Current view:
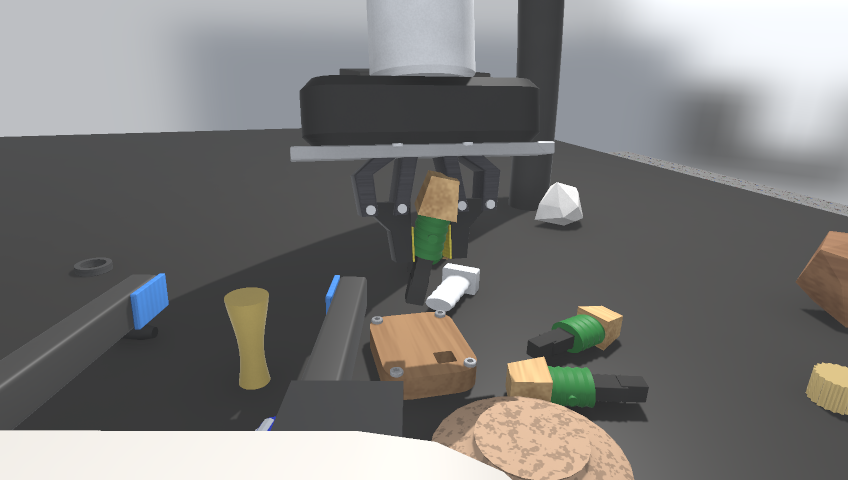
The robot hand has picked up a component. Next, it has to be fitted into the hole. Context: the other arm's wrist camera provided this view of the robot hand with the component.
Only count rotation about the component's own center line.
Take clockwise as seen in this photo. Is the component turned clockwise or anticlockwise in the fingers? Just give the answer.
Clockwise
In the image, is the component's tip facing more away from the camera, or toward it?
Away
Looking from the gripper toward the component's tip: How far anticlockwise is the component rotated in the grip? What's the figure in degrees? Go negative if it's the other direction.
-10
